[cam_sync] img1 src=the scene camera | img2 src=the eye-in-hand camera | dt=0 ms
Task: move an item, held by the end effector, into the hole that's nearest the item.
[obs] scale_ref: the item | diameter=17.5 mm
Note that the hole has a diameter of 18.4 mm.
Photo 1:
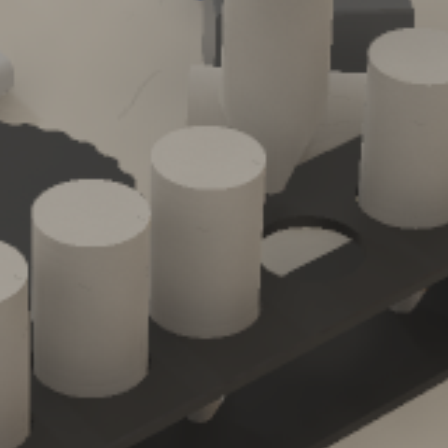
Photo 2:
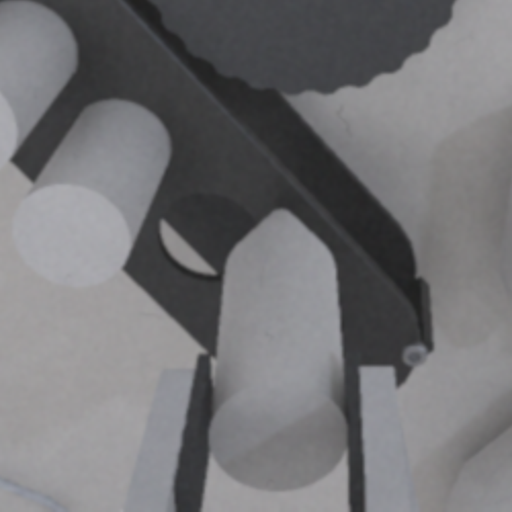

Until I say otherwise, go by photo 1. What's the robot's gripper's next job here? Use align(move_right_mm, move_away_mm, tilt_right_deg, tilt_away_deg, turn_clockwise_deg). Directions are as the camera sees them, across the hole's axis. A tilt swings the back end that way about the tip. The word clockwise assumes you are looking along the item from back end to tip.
align(7.0, -12.8, 0, -5, 0)
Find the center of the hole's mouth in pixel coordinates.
(309, 248)
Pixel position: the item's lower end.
(270, 187)
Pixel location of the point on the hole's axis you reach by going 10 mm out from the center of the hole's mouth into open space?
(313, 197)
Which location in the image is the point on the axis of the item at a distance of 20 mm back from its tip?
(274, 79)
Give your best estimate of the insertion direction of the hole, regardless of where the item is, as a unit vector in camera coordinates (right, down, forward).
[-0.01, 0.82, 0.57]
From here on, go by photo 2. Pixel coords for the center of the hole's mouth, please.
(208, 238)
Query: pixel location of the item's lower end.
(281, 220)
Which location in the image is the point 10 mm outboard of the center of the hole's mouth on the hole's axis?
(198, 271)
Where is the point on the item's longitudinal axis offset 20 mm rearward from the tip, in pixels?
(280, 291)
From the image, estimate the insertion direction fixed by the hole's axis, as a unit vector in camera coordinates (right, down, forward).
[0.06, -0.35, 0.93]
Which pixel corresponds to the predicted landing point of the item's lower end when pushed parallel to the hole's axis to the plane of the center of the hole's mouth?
(282, 211)
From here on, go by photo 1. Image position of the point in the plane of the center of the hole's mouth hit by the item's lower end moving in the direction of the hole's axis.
(269, 201)
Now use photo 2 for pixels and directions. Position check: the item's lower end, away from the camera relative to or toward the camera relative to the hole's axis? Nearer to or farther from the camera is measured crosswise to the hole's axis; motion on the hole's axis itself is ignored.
toward
